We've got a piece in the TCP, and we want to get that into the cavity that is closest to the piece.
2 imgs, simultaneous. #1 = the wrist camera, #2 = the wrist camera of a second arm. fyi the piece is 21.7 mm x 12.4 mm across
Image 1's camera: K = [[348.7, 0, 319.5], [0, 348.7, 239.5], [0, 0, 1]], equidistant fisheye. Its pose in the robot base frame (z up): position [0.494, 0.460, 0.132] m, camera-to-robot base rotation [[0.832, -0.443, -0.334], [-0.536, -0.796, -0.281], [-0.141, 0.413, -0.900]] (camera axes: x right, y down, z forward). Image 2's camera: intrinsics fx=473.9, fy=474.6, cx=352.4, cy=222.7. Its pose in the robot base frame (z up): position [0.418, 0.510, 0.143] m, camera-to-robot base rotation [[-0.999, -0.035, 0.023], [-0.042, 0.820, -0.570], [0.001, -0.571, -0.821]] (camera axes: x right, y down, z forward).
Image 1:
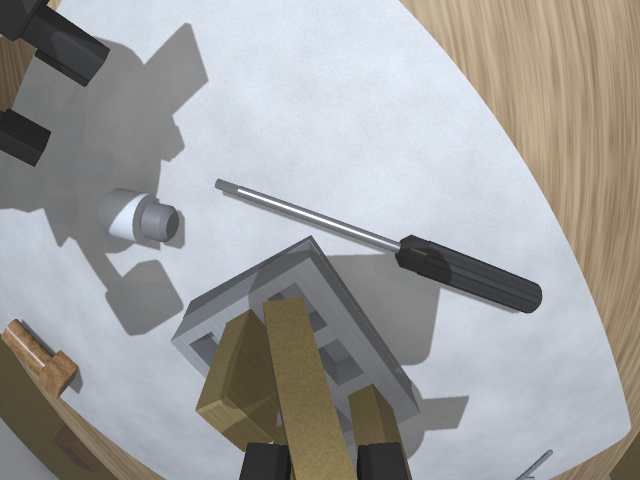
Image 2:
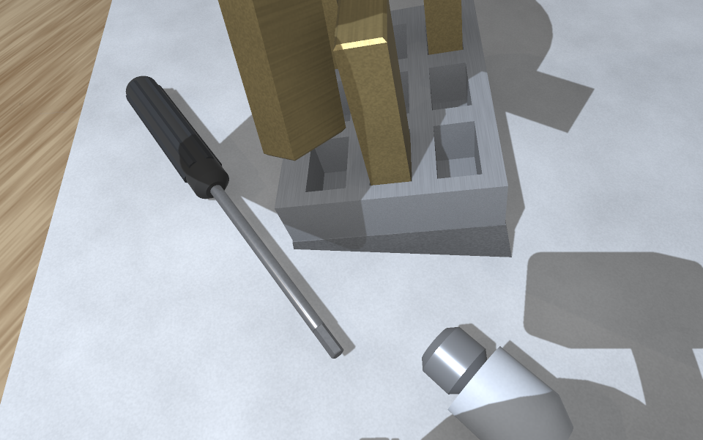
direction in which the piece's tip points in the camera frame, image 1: [-0.23, -0.59, 0.78]
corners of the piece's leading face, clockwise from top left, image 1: x=265, y=301, x=299, y=297, x=300, y=336, x=269, y=341
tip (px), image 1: x=283, y=320
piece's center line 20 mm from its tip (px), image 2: x=289, y=73
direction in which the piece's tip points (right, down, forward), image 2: [0.17, 0.83, 0.53]
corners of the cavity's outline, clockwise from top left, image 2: x=311, y=141, x=349, y=136, x=345, y=188, x=305, y=192
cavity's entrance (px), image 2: x=327, y=163
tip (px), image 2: x=306, y=143
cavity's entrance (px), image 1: x=297, y=312
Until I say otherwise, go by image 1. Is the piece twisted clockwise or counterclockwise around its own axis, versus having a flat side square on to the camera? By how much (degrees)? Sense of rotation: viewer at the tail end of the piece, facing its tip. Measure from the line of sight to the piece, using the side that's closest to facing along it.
5.6 degrees clockwise
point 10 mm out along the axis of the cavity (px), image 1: x=297, y=326
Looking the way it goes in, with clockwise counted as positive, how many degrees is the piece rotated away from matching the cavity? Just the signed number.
+32.2
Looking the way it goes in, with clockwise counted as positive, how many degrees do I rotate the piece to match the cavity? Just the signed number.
-32.2
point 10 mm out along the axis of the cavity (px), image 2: x=319, y=141
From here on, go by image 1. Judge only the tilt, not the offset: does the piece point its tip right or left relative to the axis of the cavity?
left
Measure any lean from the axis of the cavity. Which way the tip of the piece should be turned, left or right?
It should be turned to the right.
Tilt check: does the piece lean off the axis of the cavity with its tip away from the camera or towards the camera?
towards
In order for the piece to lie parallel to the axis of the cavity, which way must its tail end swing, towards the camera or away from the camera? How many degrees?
17.7 degrees towards
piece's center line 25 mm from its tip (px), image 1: x=298, y=386
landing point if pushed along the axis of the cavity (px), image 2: x=323, y=184
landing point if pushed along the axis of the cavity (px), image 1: x=286, y=294
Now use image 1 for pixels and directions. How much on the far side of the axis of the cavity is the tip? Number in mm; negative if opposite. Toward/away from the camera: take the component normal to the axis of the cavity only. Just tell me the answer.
-7.5
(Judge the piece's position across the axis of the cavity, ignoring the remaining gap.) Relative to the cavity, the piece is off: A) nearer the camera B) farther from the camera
A
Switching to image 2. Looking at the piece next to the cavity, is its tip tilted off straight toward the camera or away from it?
Its tip is tilted off toward the camera.
